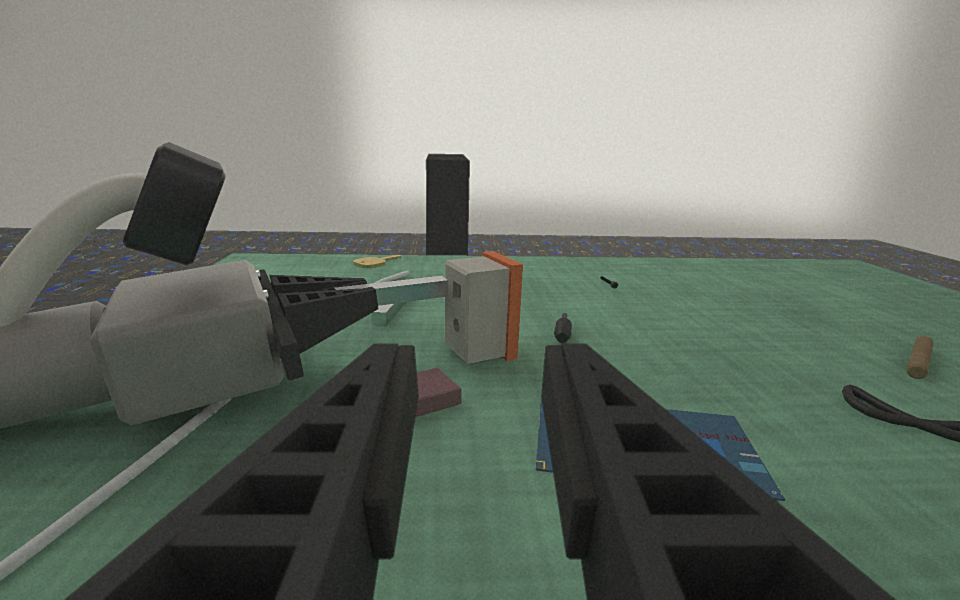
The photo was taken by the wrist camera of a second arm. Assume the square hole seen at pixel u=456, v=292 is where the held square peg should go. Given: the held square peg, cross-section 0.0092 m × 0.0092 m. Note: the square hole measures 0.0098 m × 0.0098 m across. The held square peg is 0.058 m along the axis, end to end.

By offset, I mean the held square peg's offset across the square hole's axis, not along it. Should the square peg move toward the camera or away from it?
toward
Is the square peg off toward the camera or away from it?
away
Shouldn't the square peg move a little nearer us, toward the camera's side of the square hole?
Yes
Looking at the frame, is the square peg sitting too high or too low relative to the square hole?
Too high
